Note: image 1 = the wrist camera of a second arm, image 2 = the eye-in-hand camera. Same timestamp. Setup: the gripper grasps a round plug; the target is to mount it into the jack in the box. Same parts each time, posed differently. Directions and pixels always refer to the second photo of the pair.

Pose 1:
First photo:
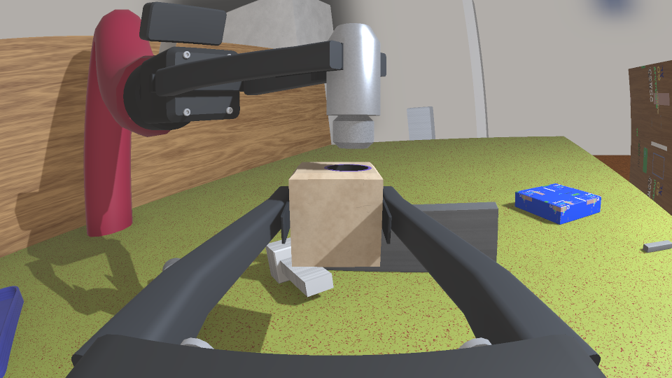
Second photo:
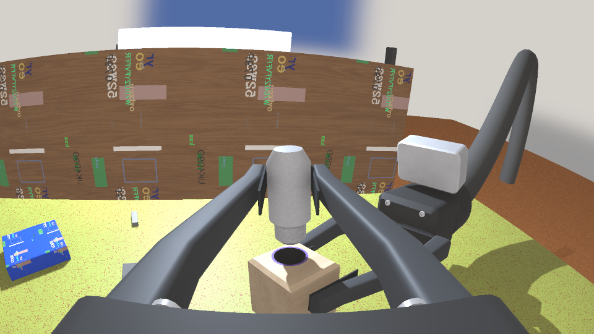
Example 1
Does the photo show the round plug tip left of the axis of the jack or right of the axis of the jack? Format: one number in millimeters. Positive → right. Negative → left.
0.5
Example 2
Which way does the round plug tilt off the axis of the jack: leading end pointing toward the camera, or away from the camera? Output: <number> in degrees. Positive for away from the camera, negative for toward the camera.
1
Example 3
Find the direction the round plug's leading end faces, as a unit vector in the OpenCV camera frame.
[0.02, 0.96, 0.29]

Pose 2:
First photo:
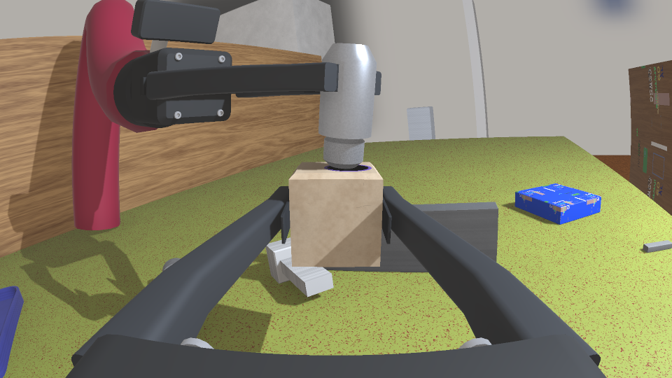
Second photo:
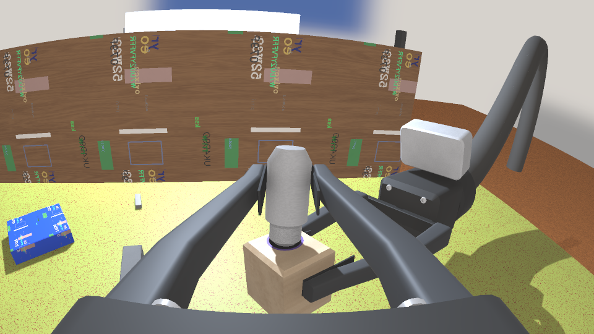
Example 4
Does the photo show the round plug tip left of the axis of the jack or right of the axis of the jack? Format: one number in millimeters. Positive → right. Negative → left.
-0.1
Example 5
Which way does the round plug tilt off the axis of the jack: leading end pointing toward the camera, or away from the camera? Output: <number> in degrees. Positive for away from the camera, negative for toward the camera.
-7
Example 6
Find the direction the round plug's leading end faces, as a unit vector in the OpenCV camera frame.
[-0.07, 0.98, 0.21]
